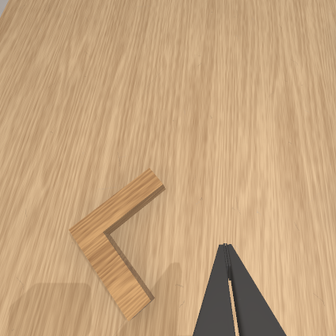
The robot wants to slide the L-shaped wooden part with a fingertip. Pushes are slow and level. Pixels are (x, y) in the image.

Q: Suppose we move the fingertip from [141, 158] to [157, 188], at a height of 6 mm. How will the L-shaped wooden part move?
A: It slides, and turns clockwise by about 25° (seen from above).
